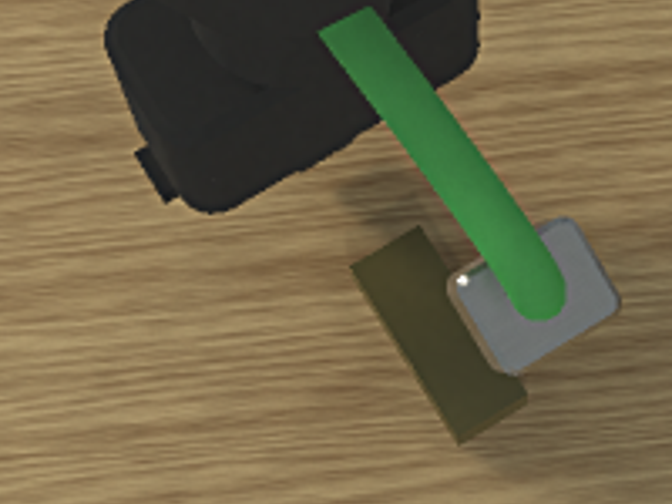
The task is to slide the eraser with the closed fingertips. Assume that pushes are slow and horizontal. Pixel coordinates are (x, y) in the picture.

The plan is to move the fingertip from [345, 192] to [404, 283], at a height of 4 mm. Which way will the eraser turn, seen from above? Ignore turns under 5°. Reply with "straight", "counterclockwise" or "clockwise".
straight
